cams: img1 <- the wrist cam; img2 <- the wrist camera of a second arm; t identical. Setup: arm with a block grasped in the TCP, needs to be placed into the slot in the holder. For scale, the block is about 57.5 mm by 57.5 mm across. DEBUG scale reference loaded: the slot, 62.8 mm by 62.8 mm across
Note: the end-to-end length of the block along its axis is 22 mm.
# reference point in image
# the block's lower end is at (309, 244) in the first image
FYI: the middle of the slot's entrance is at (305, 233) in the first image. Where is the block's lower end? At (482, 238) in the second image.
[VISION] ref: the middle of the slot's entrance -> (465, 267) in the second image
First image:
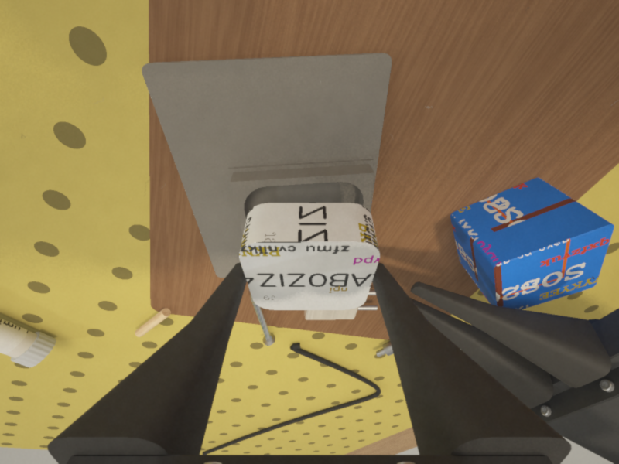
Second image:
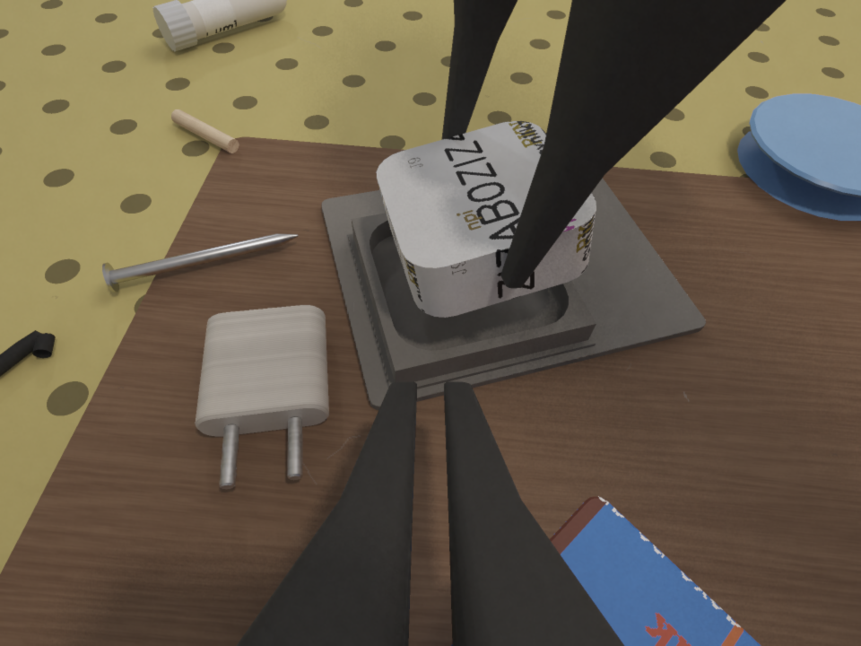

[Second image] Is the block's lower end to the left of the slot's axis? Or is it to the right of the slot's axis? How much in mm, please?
Right, 4 mm
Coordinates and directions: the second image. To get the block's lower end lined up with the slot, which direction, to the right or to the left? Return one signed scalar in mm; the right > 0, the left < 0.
-4
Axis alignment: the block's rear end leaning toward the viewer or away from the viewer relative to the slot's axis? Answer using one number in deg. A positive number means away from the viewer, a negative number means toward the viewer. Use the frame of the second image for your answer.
1
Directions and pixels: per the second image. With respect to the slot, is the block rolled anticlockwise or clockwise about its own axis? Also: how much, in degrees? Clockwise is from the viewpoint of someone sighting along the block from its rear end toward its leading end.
Clockwise, 1°
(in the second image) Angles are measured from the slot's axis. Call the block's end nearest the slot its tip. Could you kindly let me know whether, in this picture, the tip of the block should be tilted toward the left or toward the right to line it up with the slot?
The tip should be tilted toward the left.
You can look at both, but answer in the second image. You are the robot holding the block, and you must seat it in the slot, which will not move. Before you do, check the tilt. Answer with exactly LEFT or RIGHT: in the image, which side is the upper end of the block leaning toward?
LEFT
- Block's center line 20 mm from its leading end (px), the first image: (309, 278)
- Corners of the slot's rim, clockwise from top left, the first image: (239, 188), (366, 180), (355, 267), (258, 274)
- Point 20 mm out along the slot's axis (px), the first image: (308, 257)
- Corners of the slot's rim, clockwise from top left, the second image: (362, 223), (514, 196), (581, 317), (403, 358)
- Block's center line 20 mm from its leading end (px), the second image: (478, 191)
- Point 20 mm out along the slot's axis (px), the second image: (470, 227)
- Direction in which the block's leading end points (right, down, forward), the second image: [0.14, 0.60, 0.79]
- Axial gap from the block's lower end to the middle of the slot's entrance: 15 mm
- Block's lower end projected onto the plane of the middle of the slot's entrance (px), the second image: (477, 267)
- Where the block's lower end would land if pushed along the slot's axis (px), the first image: (307, 226)
